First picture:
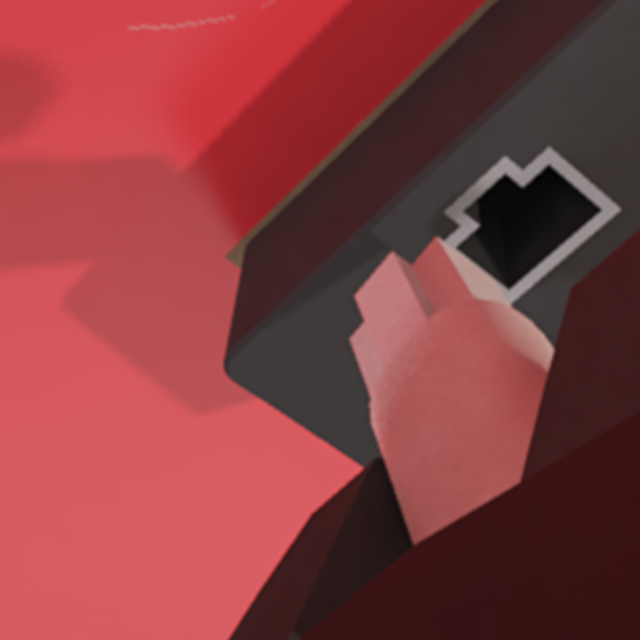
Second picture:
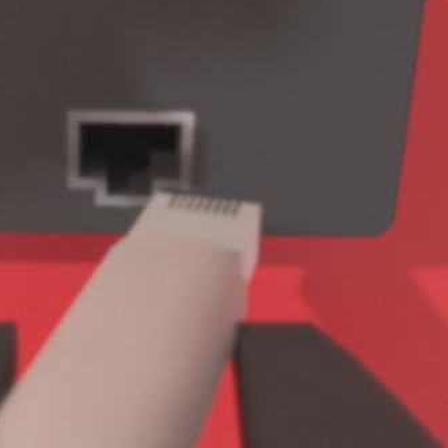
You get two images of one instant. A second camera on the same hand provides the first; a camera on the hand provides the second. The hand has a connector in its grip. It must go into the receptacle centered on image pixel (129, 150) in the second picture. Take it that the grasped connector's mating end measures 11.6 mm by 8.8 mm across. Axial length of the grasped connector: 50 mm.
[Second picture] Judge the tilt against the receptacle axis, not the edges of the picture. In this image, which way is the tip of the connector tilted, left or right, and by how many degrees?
Right, 16 degrees
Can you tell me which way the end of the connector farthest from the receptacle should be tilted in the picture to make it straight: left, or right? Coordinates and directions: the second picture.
Right
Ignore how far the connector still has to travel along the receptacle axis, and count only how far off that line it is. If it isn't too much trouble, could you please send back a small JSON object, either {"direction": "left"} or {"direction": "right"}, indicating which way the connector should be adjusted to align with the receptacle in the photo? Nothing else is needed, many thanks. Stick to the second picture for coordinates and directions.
{"direction": "left"}
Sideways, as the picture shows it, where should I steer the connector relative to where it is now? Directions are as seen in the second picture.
Further left
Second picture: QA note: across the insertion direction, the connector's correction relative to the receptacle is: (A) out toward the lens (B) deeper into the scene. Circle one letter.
A
